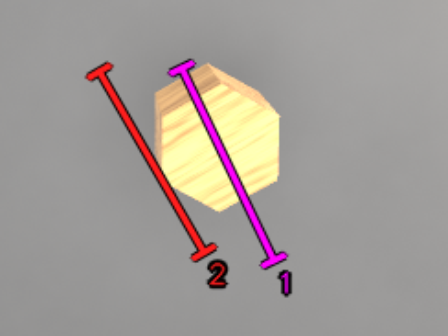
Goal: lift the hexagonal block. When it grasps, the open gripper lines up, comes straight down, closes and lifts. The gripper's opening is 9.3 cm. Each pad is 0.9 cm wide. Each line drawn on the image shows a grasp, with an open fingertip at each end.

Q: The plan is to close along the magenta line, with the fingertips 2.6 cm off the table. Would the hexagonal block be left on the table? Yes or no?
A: No
